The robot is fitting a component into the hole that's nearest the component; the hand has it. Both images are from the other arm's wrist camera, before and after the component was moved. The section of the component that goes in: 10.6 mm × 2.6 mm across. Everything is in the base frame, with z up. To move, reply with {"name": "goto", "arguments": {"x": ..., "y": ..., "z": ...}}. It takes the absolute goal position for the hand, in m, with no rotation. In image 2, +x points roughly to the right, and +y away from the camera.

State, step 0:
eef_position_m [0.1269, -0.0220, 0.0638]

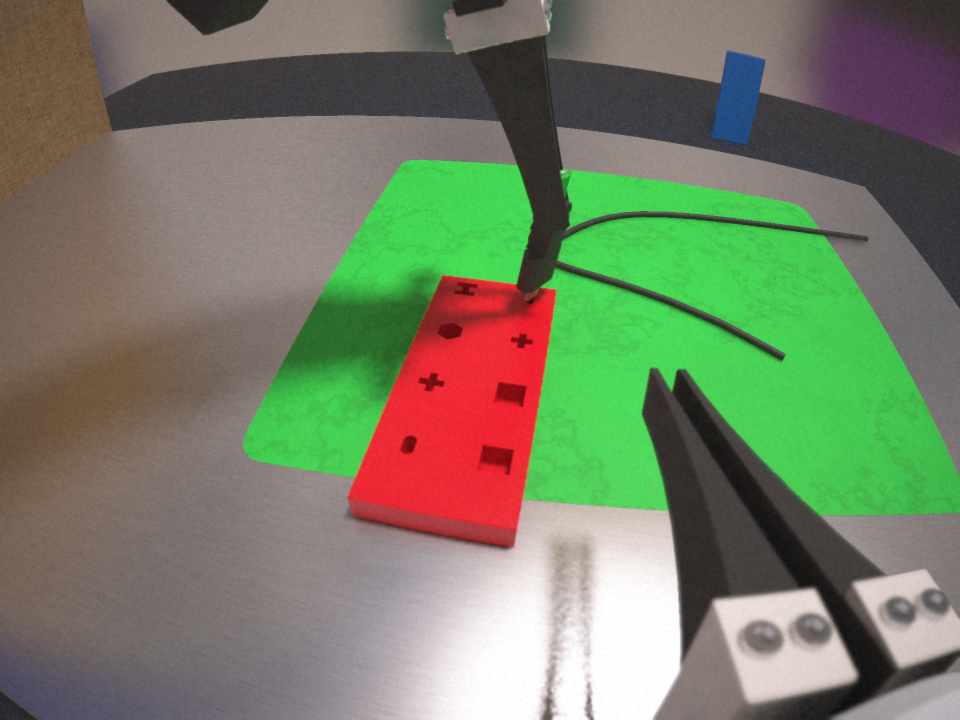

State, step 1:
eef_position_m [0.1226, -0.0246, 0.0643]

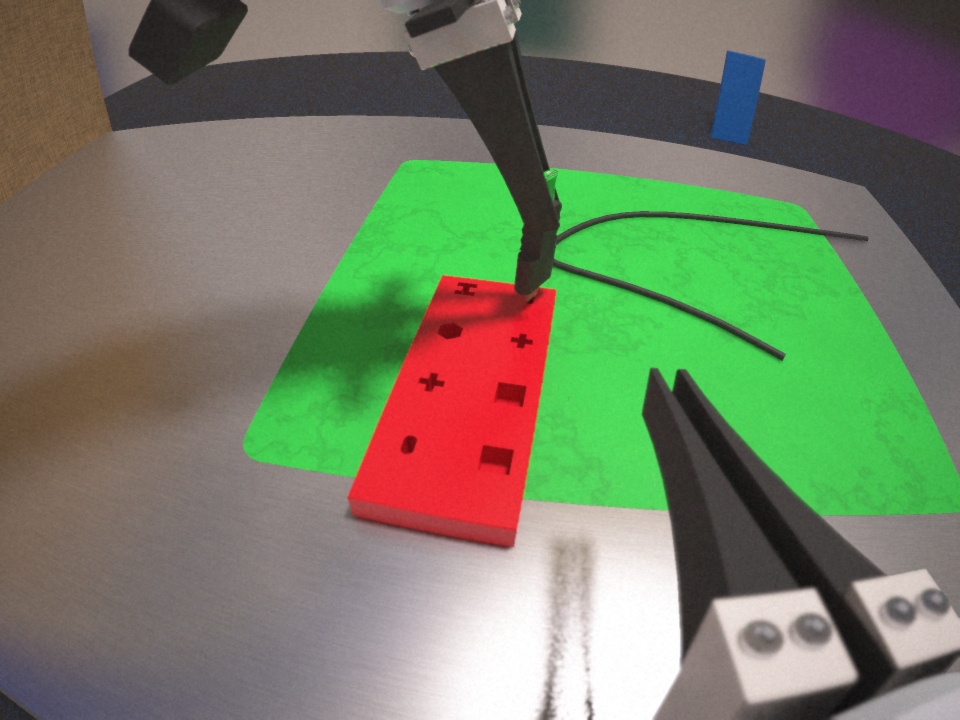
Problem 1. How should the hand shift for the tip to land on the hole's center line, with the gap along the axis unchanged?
{"name": "goto", "arguments": {"x": 0.1228, "y": -0.0246, "z": 0.0643}}
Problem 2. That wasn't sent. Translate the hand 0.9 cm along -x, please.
{"name": "goto", "arguments": {"x": 0.1136, "y": -0.0246, "z": 0.0643}}
